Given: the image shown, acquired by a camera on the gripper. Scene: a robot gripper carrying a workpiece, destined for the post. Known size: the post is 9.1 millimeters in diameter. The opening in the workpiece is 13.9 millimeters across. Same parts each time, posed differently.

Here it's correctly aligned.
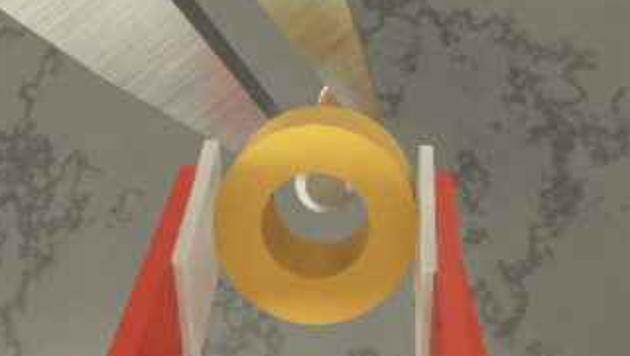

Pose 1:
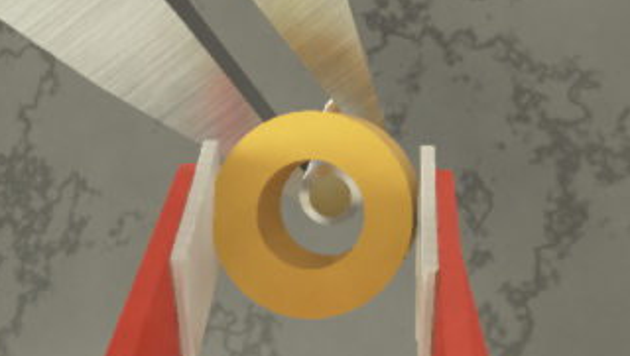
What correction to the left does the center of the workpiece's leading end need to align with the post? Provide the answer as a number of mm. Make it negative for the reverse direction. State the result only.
0
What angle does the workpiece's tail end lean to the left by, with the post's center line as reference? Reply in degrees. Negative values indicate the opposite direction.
6

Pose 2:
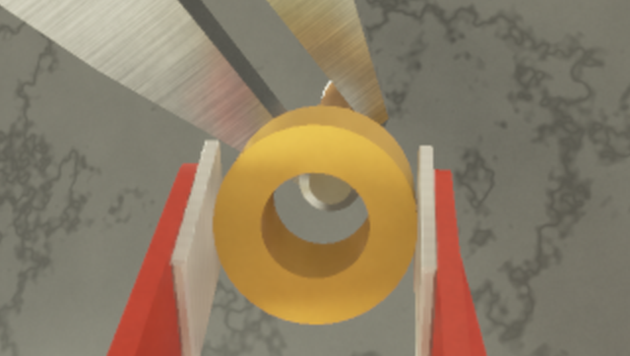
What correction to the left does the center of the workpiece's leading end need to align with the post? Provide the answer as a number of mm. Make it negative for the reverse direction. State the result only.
-1
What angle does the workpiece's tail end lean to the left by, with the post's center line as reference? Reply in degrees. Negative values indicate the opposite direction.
0

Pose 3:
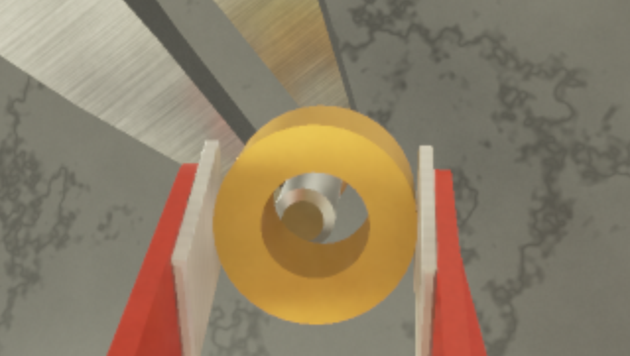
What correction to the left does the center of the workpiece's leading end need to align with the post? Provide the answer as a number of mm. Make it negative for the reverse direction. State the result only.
2
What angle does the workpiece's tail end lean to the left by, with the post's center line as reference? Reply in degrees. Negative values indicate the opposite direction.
0

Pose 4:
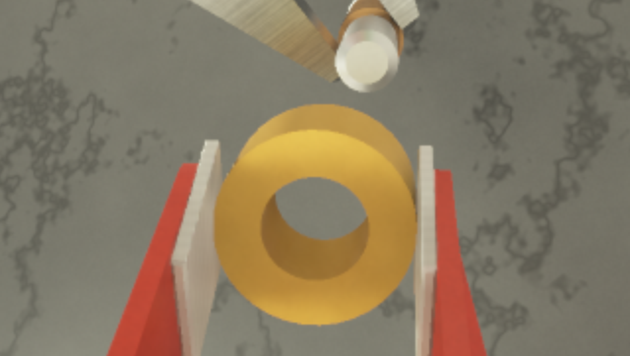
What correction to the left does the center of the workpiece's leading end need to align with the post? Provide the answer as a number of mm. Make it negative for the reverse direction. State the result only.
-6
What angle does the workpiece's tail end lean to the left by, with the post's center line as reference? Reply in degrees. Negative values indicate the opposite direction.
1

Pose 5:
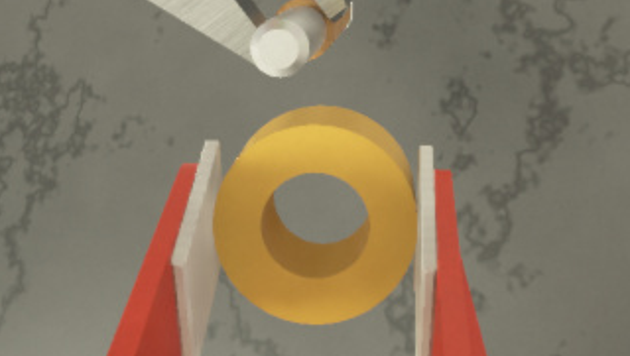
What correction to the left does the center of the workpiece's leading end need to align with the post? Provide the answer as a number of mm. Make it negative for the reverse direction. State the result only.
8
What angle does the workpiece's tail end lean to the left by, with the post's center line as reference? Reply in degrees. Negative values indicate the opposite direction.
-2

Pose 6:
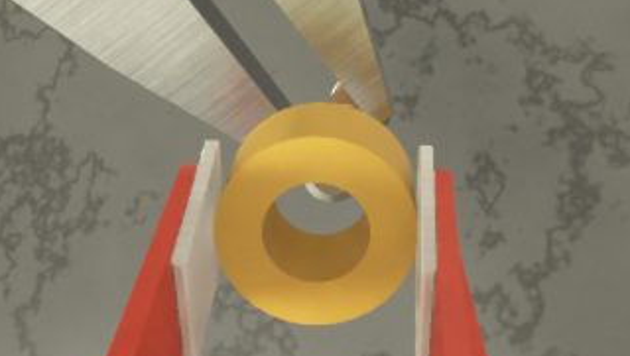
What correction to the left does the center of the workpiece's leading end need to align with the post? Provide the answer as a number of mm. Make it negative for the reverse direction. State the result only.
-1
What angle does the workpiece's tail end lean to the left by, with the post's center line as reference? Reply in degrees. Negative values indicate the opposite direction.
-2
